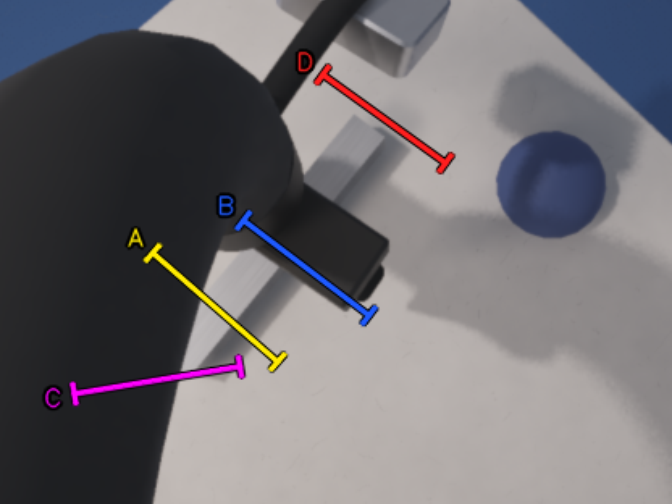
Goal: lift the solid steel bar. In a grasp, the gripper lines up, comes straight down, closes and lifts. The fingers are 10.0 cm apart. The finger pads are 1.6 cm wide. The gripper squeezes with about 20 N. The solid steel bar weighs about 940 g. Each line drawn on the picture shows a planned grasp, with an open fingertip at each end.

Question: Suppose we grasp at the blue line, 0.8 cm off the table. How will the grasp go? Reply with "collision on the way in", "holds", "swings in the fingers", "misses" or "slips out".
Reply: holds
